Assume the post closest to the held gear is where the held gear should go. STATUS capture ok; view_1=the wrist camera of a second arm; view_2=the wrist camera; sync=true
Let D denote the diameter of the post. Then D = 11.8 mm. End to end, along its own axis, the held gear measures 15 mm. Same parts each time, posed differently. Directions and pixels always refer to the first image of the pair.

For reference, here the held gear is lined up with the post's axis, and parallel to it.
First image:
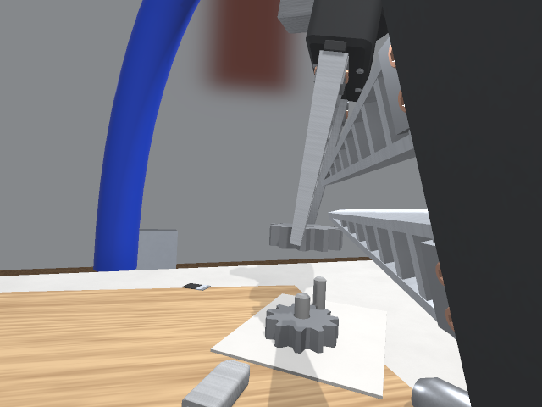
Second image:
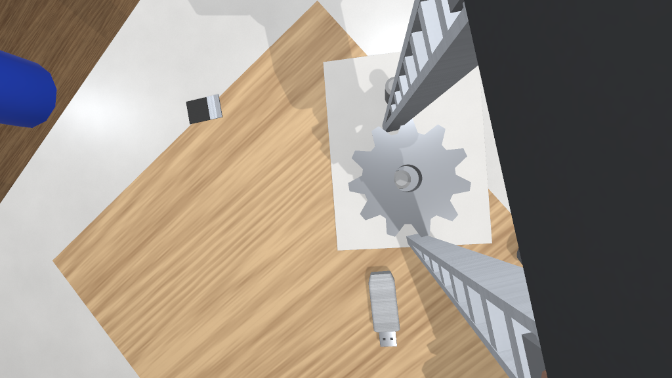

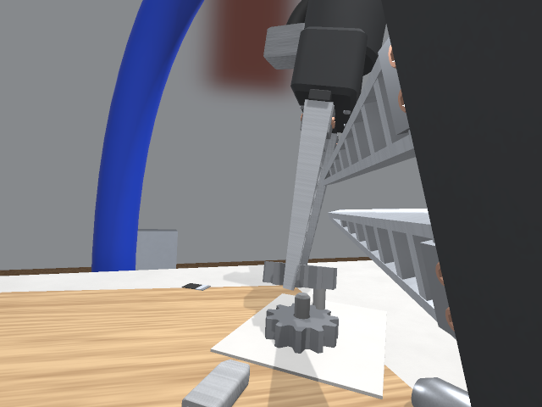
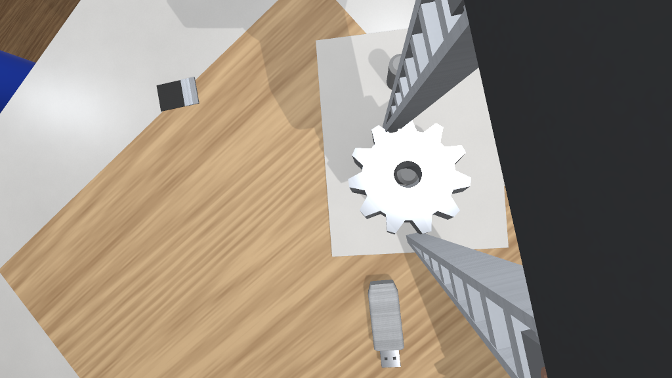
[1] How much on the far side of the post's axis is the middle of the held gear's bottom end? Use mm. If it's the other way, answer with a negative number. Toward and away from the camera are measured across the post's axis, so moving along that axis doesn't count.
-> -2.9
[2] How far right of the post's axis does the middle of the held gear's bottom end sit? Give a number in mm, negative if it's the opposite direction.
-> -3.4
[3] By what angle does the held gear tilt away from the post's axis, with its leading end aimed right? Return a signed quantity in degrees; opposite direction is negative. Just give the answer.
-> -1.5
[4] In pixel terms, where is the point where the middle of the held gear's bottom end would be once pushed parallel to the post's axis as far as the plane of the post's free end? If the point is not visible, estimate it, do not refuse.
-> [298, 294]
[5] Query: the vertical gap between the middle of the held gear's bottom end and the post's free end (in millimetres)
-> 7.7 mm

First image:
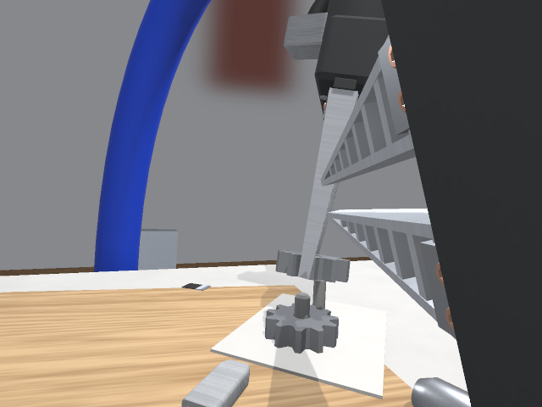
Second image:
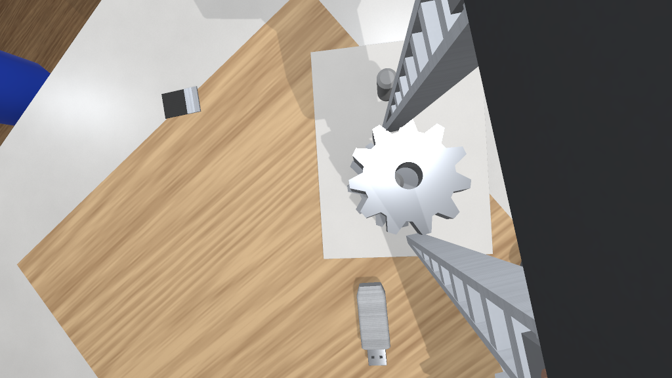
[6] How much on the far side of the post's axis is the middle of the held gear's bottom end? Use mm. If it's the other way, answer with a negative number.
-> -0.4
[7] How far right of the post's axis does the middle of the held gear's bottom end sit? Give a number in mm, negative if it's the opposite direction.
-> +5.7
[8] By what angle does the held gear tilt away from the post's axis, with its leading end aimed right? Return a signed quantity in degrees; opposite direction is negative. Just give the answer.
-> -4.0
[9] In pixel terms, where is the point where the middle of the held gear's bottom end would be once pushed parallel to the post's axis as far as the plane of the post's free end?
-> [310, 294]
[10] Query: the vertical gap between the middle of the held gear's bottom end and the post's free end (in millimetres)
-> 15.2 mm

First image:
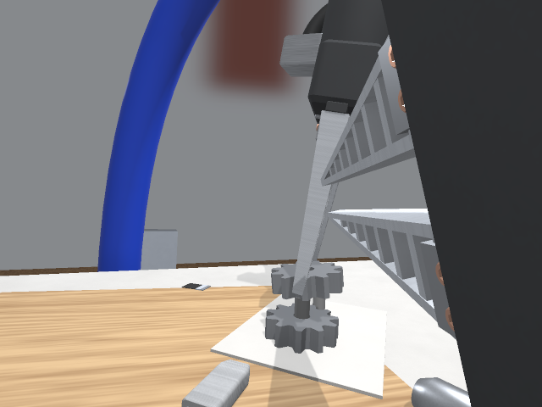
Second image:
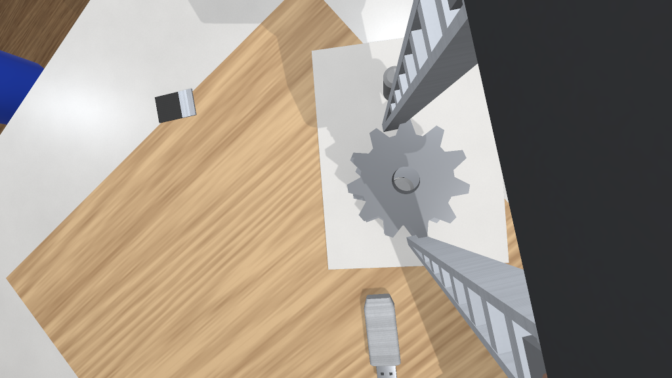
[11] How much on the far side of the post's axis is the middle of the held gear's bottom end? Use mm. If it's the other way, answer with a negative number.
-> +4.6
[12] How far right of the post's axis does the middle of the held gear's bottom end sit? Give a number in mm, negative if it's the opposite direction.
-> +3.4
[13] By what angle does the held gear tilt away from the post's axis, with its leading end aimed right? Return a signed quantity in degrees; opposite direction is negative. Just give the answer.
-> +6.6
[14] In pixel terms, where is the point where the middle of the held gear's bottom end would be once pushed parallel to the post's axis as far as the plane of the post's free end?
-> [307, 292]
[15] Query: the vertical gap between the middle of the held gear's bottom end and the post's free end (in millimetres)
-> 3.6 mm

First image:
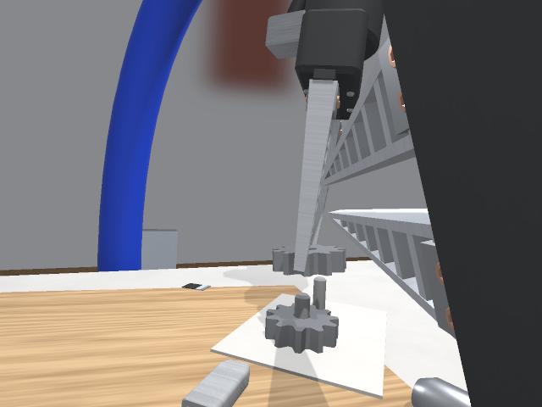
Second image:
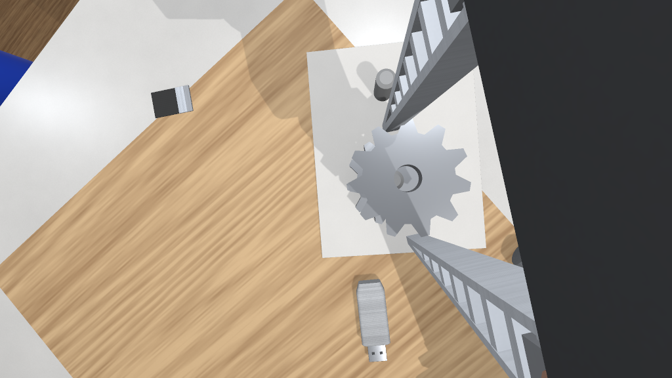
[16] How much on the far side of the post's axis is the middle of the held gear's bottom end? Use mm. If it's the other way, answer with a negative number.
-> -0.7
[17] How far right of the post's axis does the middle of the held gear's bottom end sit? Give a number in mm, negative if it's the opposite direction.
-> +3.8
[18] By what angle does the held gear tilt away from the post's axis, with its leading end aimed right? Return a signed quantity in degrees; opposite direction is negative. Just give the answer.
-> +4.2
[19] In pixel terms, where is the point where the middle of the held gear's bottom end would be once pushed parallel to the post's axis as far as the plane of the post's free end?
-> [307, 294]
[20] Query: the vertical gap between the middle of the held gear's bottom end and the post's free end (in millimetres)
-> 20.0 mm
